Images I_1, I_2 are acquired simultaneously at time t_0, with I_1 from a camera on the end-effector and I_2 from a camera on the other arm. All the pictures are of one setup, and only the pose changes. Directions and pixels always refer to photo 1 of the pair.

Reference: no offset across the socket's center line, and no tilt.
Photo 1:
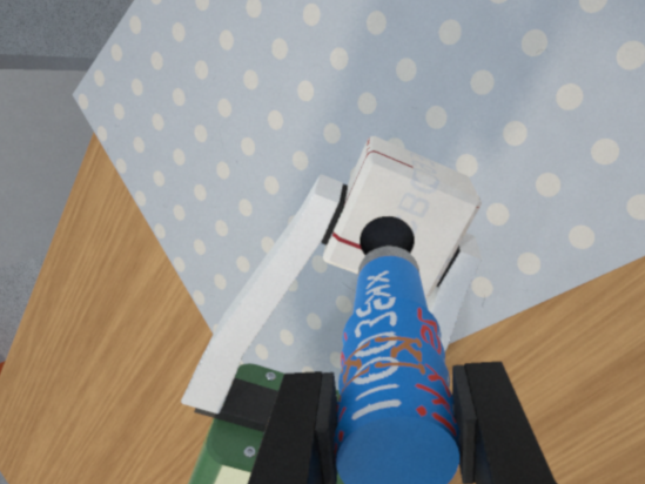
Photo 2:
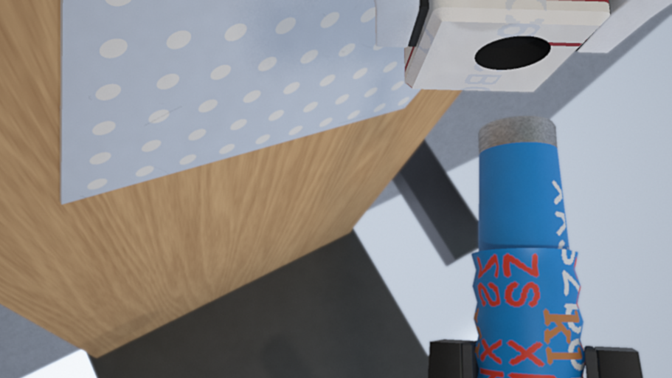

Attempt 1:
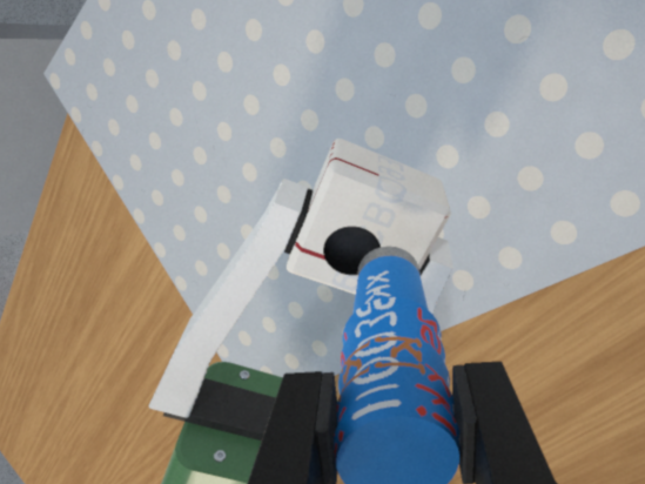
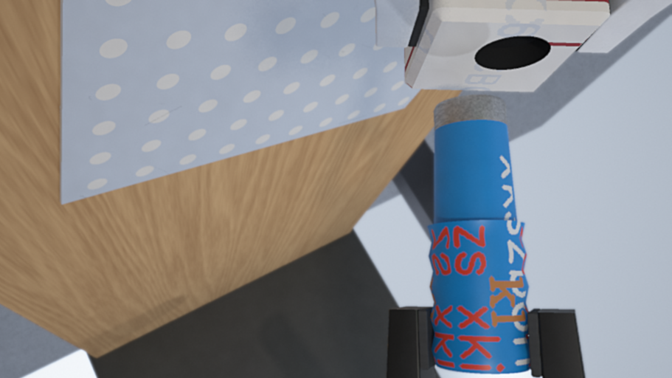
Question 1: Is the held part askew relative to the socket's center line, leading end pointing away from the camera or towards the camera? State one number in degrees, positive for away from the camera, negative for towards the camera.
4
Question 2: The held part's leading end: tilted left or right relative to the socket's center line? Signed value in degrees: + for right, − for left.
0
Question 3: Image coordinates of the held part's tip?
(388,272)
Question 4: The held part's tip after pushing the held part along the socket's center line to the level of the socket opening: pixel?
(387,249)

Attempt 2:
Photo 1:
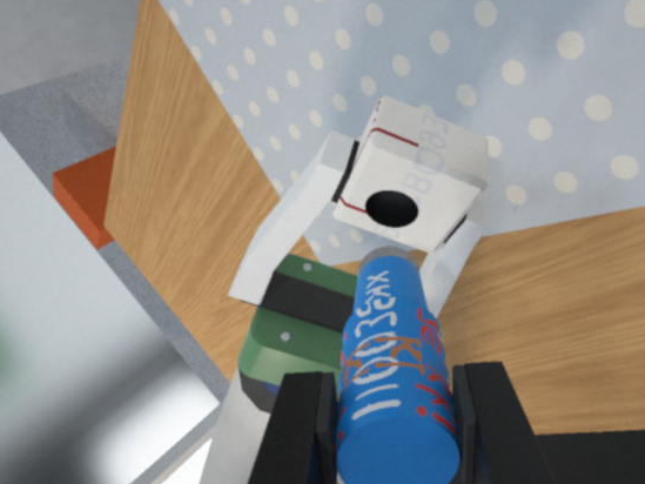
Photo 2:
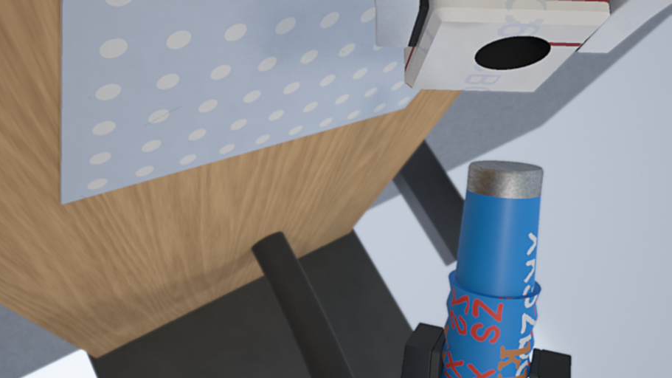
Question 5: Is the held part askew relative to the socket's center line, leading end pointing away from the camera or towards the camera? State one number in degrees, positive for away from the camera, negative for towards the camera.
24
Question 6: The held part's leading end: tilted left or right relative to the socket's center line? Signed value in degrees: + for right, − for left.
-6
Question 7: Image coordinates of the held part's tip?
(388,272)
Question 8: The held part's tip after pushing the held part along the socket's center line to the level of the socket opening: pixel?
(400,203)

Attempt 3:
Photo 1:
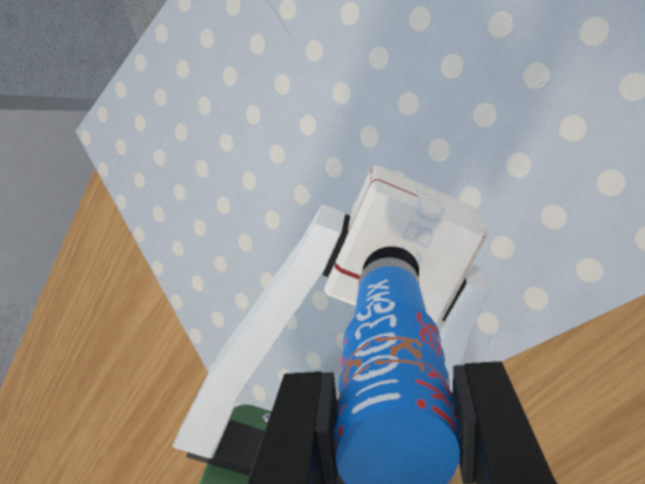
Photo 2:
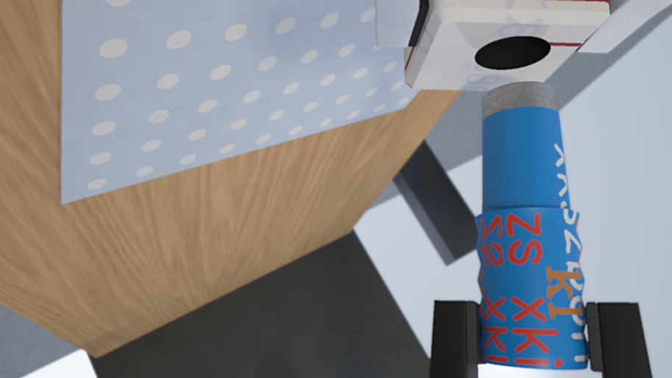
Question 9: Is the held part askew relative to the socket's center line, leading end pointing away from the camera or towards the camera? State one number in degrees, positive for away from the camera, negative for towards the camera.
0
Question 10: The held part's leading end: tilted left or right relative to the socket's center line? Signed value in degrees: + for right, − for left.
0
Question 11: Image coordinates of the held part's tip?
(388,284)
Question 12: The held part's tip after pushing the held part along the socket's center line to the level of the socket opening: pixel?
(387,268)

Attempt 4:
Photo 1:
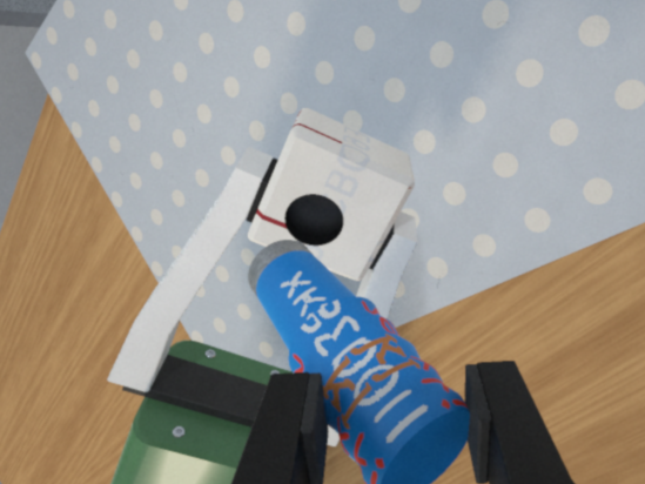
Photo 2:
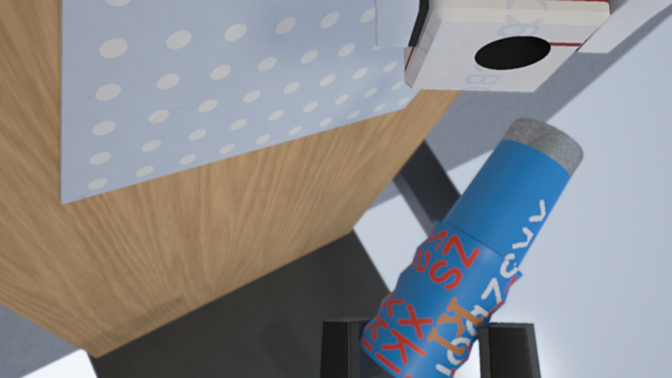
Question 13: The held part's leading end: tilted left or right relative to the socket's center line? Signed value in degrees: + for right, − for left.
-33
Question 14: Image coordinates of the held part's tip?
(279,267)
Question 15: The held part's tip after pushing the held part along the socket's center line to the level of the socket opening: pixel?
(291,225)

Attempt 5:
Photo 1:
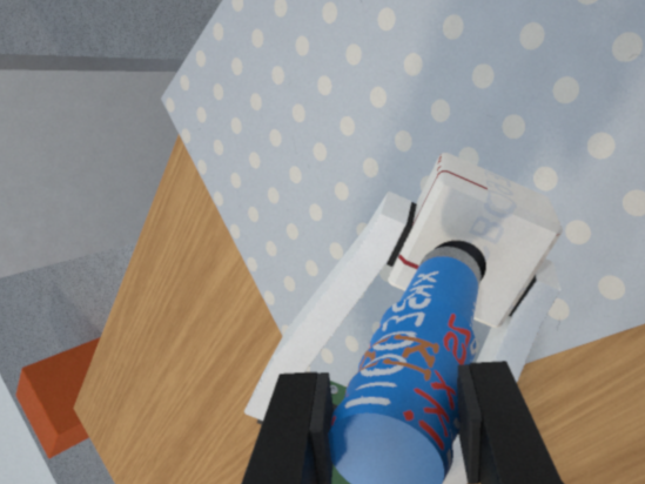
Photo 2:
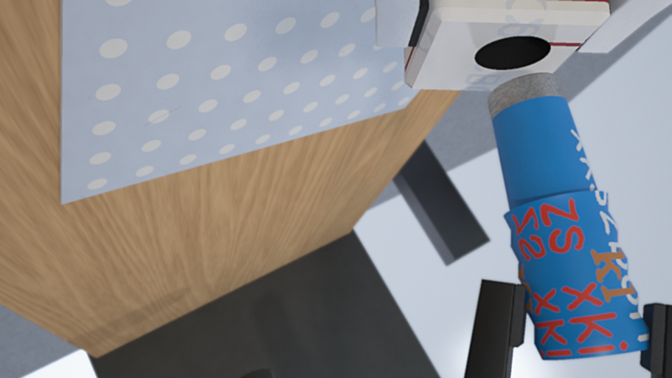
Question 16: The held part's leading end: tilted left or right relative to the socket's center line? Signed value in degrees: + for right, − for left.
10
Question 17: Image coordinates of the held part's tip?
(450,273)
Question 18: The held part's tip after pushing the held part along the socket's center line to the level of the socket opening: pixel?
(450,258)
